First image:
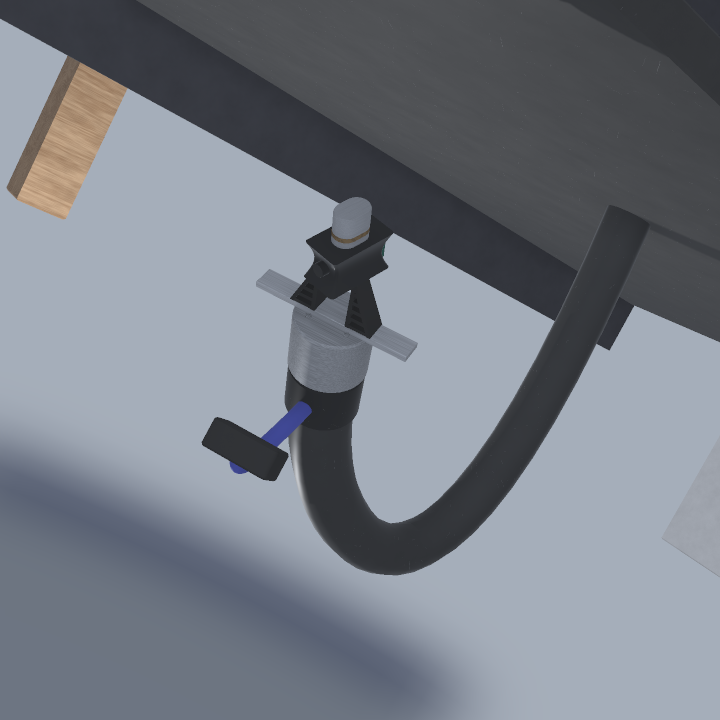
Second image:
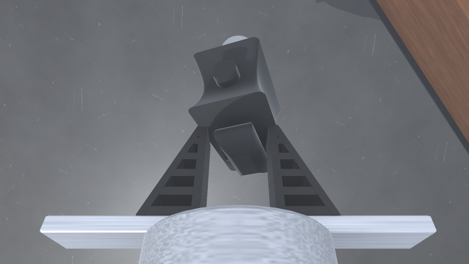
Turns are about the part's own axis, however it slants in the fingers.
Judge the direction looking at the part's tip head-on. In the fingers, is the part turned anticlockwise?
No
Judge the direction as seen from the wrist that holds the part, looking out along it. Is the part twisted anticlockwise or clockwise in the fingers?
Anticlockwise
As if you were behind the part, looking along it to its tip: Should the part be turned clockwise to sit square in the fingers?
Yes
